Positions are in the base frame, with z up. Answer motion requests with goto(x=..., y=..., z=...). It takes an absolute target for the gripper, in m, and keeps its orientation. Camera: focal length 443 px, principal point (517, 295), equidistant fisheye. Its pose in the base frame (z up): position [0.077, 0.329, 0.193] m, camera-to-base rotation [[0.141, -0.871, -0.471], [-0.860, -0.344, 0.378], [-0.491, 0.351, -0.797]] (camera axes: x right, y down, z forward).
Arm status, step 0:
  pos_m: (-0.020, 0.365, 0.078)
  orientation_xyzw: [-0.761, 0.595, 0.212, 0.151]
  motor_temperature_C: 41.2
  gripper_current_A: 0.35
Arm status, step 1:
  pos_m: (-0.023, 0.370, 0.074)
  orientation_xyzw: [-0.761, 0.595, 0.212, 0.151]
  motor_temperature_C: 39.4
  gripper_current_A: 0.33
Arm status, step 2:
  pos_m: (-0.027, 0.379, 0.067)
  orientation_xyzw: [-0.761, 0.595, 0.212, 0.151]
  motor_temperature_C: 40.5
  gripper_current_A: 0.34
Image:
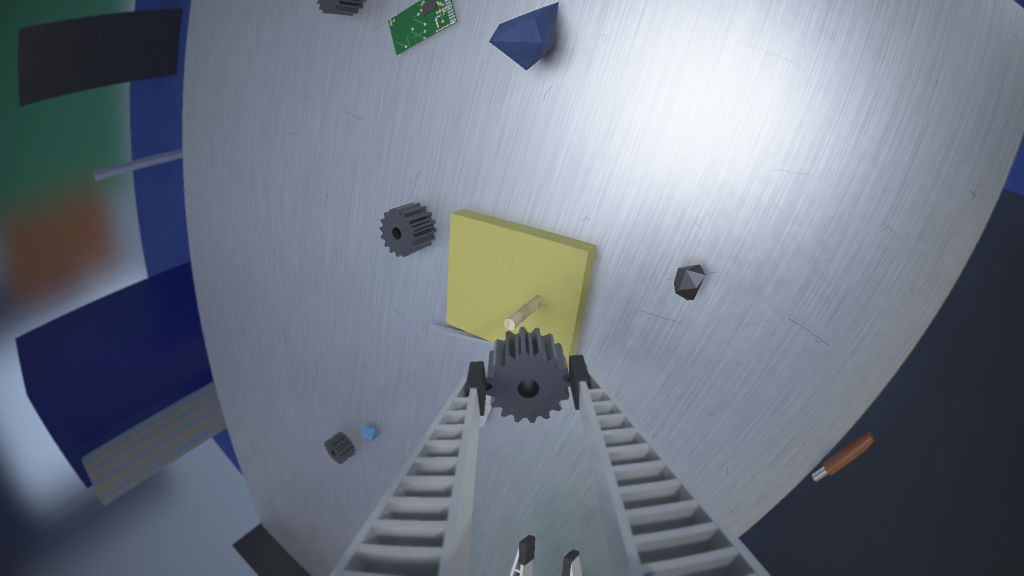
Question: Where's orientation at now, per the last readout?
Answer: [-0.761, 0.595, 0.212, 0.151]

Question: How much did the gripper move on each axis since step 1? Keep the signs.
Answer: (-0.004, 0.009, -0.007)
